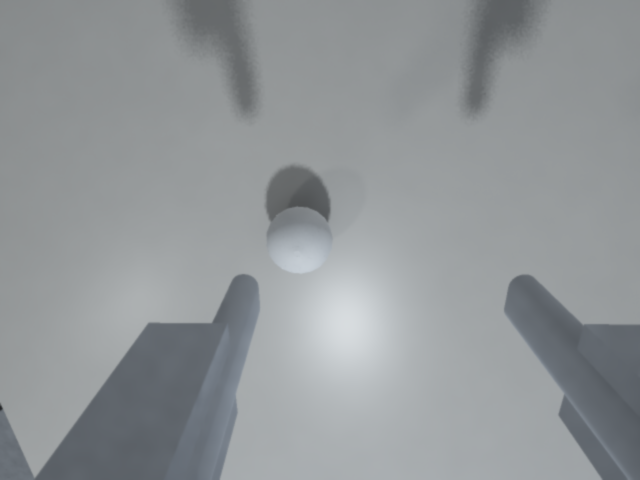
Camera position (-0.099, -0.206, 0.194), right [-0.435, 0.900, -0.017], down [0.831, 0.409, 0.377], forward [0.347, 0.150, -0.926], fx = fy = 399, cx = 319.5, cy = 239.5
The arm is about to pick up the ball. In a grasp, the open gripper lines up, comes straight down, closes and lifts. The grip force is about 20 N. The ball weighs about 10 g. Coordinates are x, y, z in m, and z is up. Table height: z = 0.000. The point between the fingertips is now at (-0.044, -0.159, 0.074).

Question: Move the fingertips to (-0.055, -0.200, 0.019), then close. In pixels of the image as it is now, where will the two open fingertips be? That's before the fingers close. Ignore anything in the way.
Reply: (204, 180) and (392, 179)

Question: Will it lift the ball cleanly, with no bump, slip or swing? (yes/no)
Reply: no

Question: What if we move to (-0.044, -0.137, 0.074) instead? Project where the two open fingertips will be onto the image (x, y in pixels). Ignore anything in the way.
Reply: (317, 320) and (558, 321)

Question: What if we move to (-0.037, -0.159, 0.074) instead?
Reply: (252, 311) and (493, 312)
